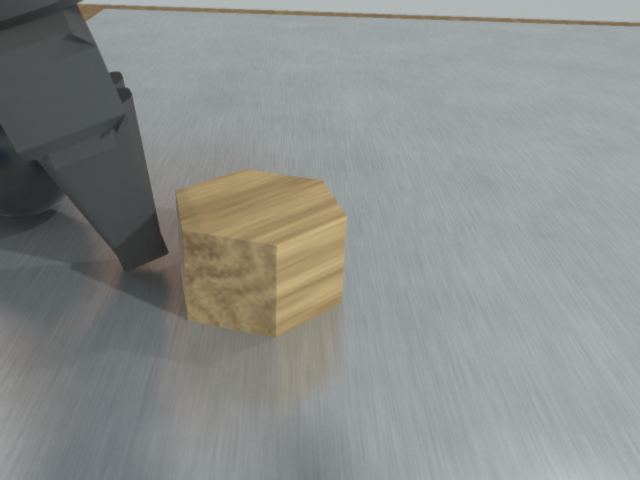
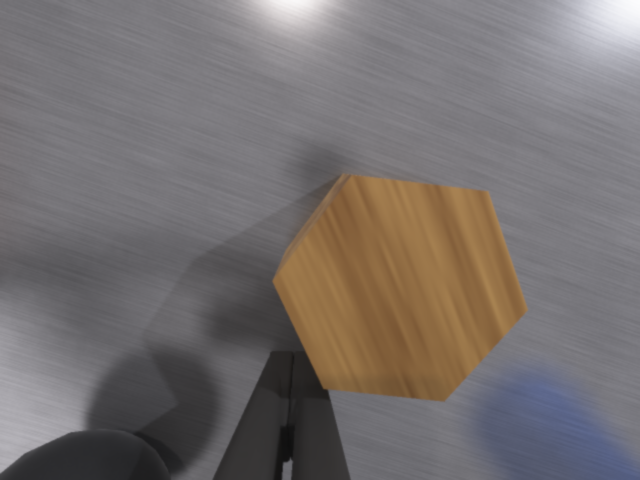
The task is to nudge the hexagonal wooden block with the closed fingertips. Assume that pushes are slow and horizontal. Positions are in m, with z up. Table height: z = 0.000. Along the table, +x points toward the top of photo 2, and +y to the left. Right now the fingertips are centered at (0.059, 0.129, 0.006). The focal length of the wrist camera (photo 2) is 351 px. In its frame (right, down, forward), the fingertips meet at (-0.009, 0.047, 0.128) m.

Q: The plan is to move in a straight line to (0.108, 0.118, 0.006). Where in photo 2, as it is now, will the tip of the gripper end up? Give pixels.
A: (326, 238)

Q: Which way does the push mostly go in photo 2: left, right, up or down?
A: up

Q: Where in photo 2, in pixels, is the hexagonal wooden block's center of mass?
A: (387, 274)

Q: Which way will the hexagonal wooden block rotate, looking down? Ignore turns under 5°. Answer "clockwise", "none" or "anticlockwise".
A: clockwise

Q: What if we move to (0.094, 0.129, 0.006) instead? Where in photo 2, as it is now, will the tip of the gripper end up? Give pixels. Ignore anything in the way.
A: (293, 276)
